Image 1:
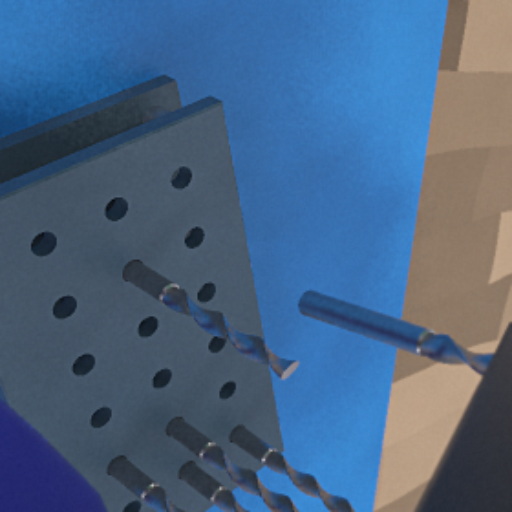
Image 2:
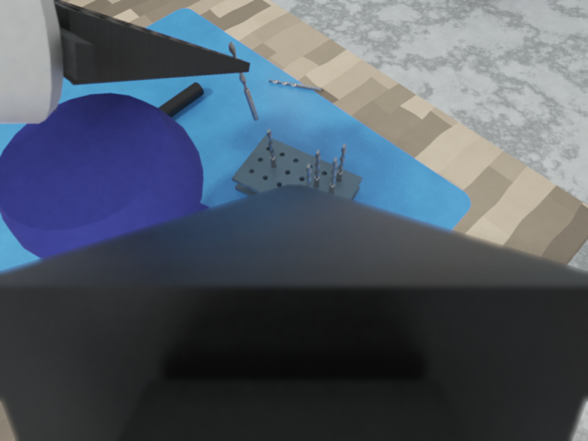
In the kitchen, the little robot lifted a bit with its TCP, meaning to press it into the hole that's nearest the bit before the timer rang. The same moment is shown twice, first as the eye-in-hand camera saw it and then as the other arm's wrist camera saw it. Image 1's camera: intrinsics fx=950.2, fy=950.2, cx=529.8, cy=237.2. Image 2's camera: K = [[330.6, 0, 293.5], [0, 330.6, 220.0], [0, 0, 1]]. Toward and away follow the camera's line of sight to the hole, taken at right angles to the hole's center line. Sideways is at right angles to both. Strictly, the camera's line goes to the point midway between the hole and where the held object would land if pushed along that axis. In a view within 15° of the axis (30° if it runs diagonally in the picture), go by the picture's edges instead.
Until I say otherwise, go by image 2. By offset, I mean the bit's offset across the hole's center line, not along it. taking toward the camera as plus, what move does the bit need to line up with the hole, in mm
+2.1 mm
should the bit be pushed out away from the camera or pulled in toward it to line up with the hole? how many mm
pulled in toward the camera, 2.1 mm
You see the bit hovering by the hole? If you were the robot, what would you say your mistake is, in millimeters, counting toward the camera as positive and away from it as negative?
-2.1 mm
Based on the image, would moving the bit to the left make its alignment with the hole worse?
No
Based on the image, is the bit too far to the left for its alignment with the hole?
No
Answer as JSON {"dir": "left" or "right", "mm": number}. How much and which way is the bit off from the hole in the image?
{"dir": "right", "mm": 2.8}
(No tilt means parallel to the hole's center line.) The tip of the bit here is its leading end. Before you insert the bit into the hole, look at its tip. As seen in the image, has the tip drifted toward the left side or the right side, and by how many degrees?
The right side, 7 degrees
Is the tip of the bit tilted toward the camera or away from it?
toward
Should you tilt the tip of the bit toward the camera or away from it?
away
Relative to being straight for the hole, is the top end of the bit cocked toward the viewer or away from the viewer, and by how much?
Away from the viewer, 8°
